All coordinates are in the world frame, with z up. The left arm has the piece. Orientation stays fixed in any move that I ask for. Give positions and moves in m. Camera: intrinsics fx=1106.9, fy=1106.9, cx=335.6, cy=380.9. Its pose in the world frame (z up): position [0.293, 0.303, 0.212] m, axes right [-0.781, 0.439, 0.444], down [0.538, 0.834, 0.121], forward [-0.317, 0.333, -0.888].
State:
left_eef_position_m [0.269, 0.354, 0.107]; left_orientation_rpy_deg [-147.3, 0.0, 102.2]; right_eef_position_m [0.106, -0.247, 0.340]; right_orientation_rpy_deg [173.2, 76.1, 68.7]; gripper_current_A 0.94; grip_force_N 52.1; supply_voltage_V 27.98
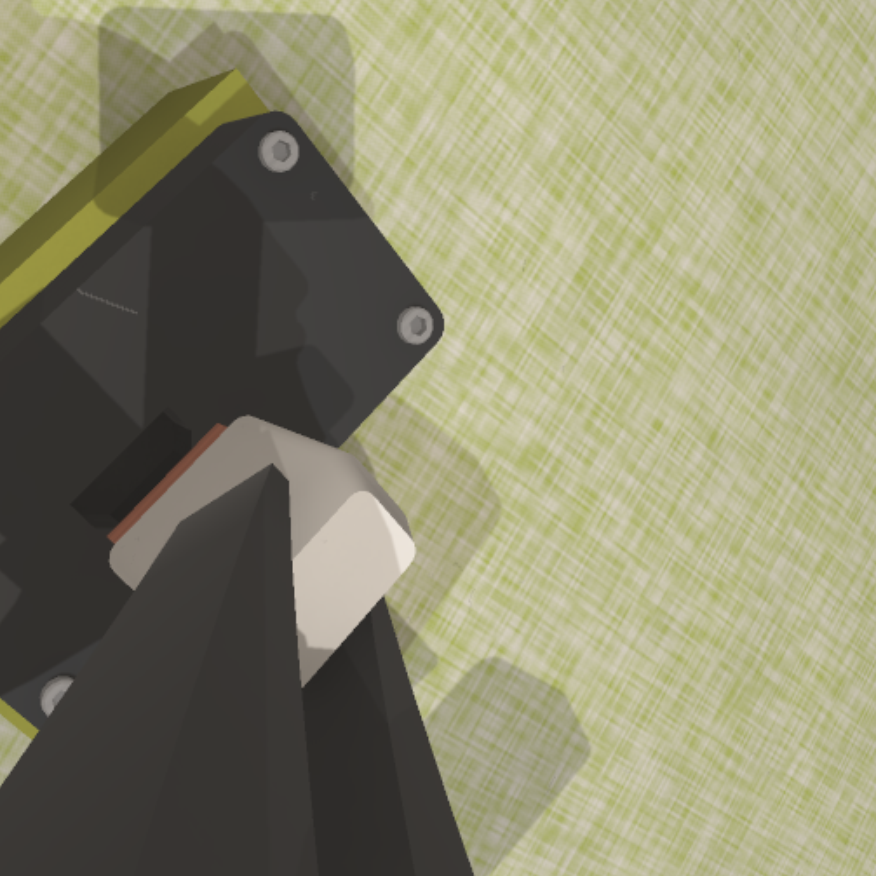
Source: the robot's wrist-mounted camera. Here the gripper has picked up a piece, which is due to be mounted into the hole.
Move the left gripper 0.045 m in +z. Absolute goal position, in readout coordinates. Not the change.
[0.269, 0.354, 0.152]
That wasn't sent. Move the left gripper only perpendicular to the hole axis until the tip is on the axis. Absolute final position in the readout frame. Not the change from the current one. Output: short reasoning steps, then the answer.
Now at [0.269, 0.354, 0.107]
Move by [0.000, 0.002, 0.000]
x: 0.269 + 0.000 = 0.269
y: 0.354 + 0.002 = 0.356
z: 0.107 + 0.000 = 0.107
So: [0.269, 0.356, 0.107]
